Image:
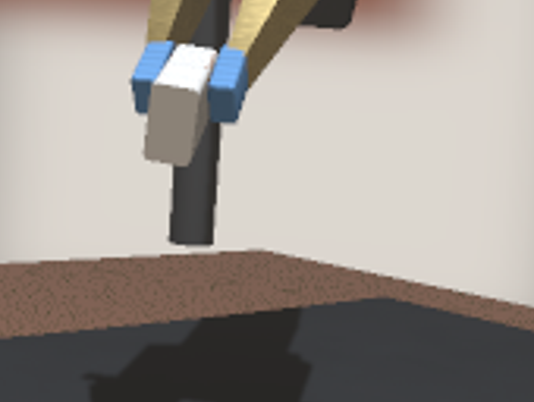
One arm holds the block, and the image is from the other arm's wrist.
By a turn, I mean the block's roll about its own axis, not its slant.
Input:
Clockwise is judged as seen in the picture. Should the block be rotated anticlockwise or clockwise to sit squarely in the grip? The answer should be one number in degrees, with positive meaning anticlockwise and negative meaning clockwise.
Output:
6
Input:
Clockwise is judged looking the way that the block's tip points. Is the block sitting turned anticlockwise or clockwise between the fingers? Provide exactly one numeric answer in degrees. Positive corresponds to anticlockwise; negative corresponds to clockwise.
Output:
6
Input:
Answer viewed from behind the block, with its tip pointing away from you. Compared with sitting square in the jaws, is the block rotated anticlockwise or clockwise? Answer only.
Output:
Anticlockwise
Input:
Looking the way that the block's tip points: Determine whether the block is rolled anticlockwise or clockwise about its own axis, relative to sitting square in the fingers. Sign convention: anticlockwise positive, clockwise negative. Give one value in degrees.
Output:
6
